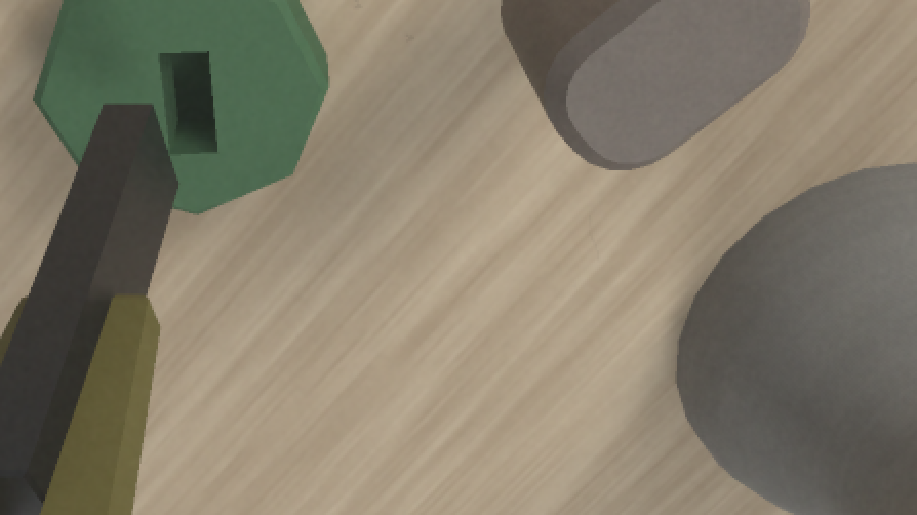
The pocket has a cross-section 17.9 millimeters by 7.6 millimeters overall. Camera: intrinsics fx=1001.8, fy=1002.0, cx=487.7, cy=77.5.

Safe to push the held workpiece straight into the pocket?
No. Swing the held workpiece's back end 3 degrees right and 21 degrees towards the camera, pivoting on its leading end. Turn it 3 degrees clockwise, as seen from its back end. Shift the held workpiece 5 mm right. Then push it straight in.

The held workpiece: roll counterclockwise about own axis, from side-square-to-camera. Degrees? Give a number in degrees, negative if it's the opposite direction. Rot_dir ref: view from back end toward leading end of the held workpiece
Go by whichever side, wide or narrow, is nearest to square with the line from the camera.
25

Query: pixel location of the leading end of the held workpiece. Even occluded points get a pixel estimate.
[143, 143]

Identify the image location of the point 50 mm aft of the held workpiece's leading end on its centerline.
[28, 483]

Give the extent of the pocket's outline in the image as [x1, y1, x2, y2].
[158, 51, 217, 154]

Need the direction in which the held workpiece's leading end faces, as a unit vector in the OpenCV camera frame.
[0.00, -0.69, 0.72]

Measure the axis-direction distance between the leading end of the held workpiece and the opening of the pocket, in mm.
15 mm

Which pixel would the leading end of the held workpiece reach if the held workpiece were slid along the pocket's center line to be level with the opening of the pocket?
[156, 97]

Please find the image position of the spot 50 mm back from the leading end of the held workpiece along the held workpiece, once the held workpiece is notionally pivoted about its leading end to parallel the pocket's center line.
[75, 378]
